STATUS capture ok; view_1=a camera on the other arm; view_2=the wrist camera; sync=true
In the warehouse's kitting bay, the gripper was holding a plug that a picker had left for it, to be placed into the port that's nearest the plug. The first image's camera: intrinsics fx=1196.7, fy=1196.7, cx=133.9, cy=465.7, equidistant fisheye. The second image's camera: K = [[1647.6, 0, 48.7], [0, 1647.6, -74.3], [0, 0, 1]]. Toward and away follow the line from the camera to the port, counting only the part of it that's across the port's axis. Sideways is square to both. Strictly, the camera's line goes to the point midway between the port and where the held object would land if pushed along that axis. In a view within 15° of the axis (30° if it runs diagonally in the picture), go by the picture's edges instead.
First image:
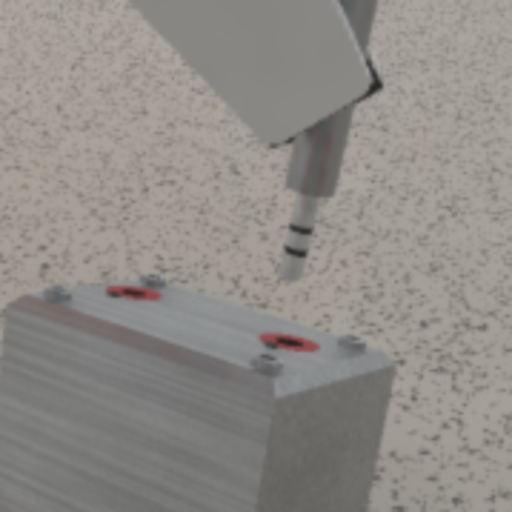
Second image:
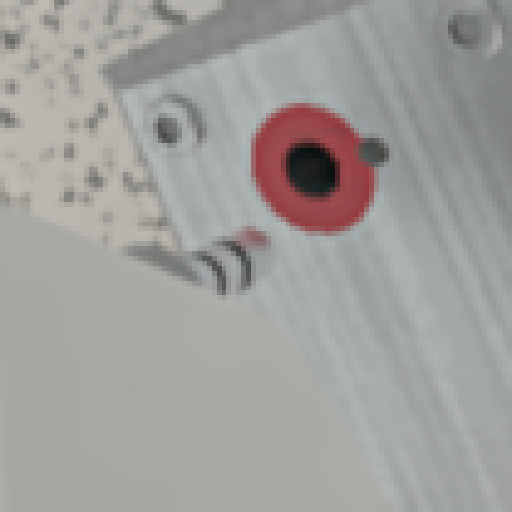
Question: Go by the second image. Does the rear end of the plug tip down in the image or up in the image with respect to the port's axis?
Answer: up
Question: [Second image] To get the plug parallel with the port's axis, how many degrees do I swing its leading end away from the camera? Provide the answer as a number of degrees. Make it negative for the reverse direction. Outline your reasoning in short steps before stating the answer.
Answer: If it were straight, the plug would be seen about 35° from end-on
It's seen about 28° from end-on
Its rear end leans 35 - 28 = 7° closer to the camera, so its leading end points farther from the camera
Final answer: -7
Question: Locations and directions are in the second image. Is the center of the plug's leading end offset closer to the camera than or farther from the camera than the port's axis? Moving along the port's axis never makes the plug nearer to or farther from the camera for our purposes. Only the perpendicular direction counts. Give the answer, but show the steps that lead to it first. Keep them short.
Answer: The second image: leading end at (253, 253), port at (311, 169)
The first image: leading end at (289, 278), port at (289, 342)
Let g be the gap along the axis, d the offset away from the second image's camera, and s the offset downward in the second image
s ≈ 1.9 mm
In the second image it looks 6.2 mm out along the axis: 0.52 g + 0.85 d - 0.01 s = 6.2
In the first image it looks 9.3 mm out along the axis: 0.97 g + 0.23 d + 0.05 s = 9.3
Solving: g = 9.1 mm, d = 1.8 mm
Final answer: farther
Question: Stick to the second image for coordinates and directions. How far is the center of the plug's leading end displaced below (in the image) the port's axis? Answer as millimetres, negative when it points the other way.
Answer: 1.9
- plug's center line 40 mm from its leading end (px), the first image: (347, 14)
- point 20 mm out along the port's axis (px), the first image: (311, 210)
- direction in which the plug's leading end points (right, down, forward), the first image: [-0.16, 0.86, 0.49]
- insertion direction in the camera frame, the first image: [-0.13, 0.93, 0.36]
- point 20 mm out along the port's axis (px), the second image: (167, 280)
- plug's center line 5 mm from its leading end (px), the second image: (219, 271)
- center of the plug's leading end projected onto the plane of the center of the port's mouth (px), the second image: (312, 204)
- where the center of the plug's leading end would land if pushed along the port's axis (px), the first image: (279, 337)
